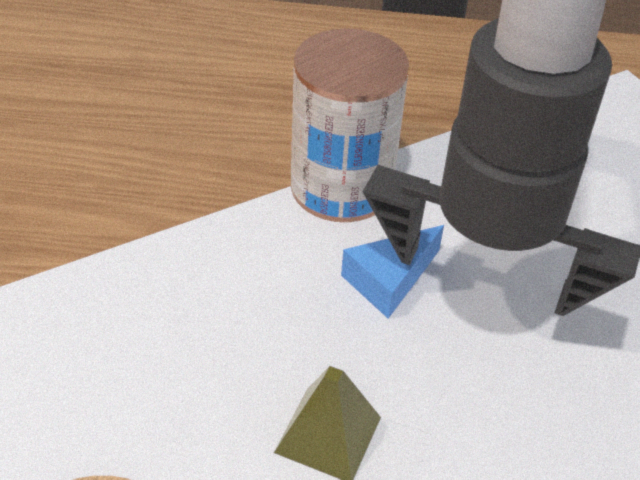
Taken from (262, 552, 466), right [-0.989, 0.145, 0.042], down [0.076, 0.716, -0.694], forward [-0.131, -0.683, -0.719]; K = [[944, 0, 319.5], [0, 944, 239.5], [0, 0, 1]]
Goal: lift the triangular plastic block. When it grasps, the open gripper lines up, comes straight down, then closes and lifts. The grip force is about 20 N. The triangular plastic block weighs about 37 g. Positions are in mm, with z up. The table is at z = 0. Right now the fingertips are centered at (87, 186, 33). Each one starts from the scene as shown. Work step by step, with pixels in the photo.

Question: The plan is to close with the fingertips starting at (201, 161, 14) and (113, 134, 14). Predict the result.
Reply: Open fingertips: (296, 284) and (421, 243)
Their height above the table: 14 mm
Way in: a finger hits the triangular plastic block at (423, 229).
Answer: A finger hits the triangular plastic block on the way in.

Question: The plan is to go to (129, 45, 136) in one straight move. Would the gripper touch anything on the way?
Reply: Path of the gripper's tip: (484, 280) to (389, 12)
Height above the table: 33 mm to 136 mm
After 52 mm, a finger hits the can at (354, 96).
Answer: Yes.

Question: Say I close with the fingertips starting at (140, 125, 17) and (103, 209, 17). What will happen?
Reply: Open fingertips: (379, 233) and (465, 326)
Their height above the table: 17 mm
Way in: a finger hits the can at (381, 92).
Answer: A finger hits the can on the way in.
